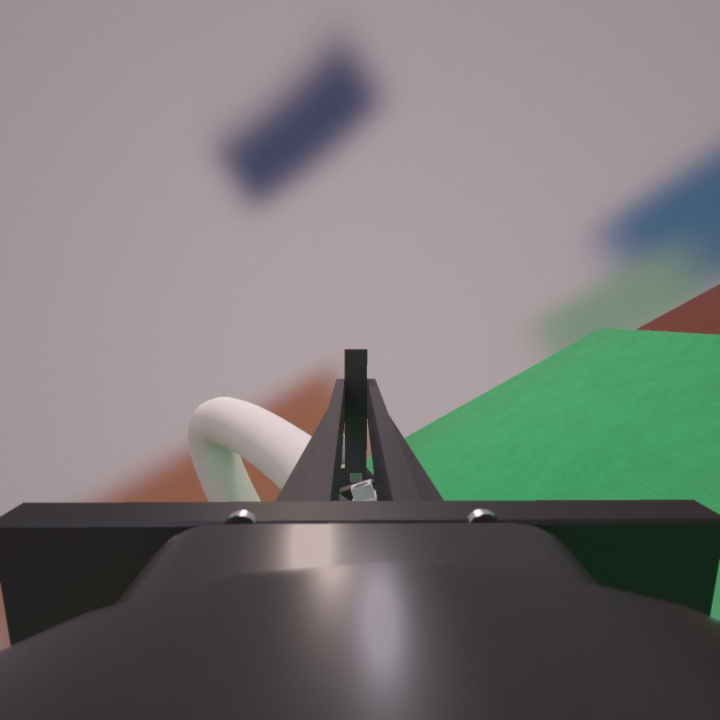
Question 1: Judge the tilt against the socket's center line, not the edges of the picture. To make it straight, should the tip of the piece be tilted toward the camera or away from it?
The tip should be tilted 11.2° toward the camera.
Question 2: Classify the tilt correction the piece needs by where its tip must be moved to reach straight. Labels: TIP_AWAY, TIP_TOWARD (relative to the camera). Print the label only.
TIP_TOWARD
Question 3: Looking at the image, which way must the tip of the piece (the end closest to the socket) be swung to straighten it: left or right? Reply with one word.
right
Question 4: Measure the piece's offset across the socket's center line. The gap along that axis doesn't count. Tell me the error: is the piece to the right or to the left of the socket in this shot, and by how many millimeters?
To the left, 2 millimeters
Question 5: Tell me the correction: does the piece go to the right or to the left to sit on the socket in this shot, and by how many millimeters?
To the right, 2 millimeters
